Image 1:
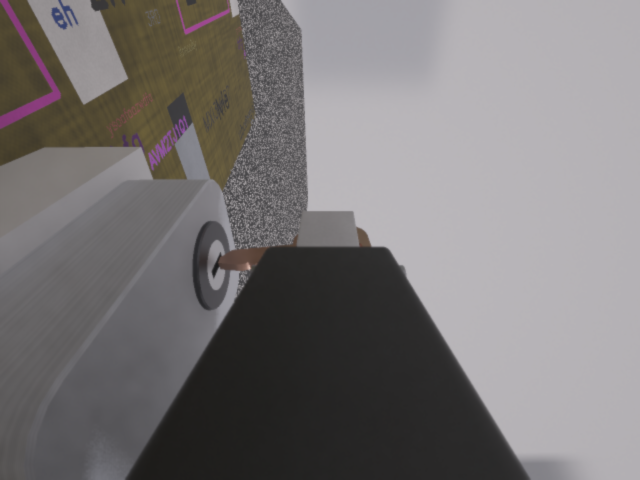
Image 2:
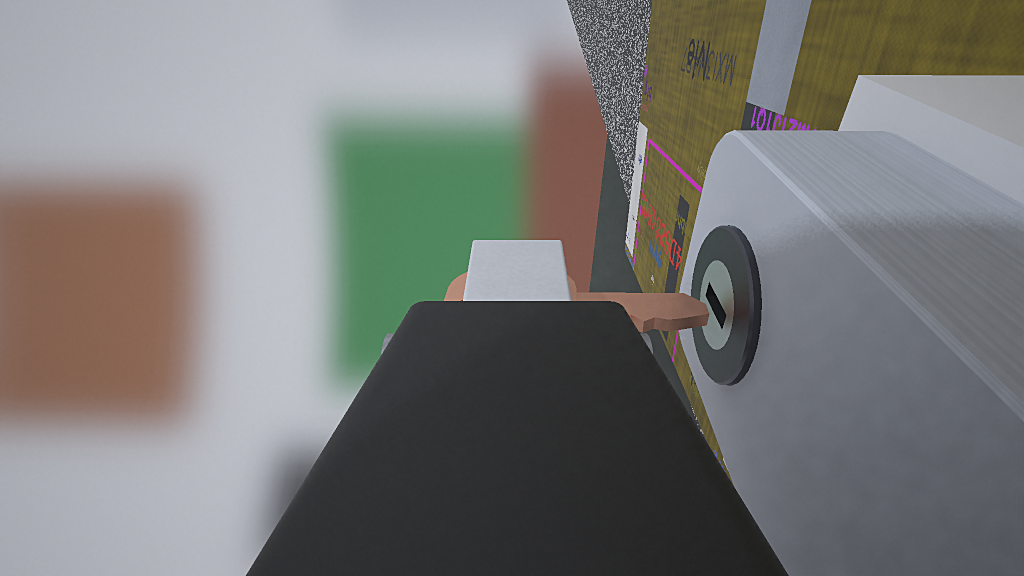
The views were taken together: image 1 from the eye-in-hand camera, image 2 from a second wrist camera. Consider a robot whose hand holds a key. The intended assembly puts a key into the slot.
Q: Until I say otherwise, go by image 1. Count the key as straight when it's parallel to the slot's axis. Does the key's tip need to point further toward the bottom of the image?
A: No
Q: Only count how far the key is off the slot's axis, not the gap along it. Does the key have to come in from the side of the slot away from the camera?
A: No
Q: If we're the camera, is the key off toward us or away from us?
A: toward us
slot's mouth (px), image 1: x=217, y=264
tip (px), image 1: x=220, y=263
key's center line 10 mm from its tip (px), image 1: x=254, y=260
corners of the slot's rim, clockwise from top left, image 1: x=220, y=251, x=222, y=258, x=213, y=279, x=211, y=271
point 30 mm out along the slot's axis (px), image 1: x=317, y=263
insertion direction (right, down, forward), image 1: [-1.00, 0.01, -0.01]
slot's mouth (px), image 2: x=715, y=304
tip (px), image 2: x=706, y=314
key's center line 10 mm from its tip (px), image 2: x=645, y=314
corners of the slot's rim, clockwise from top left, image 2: x=709, y=281, x=726, y=315, x=722, y=330, x=705, y=295
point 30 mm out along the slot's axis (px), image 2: x=536, y=303
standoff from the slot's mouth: 1.5 mm
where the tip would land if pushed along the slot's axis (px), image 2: x=715, y=314
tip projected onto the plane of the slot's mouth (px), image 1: x=215, y=263
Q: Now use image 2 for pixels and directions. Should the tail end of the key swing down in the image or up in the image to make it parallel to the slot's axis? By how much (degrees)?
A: 0.2° up
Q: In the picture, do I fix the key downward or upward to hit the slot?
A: Fix it upward in the picture.
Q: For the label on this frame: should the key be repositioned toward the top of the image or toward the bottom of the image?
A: Top
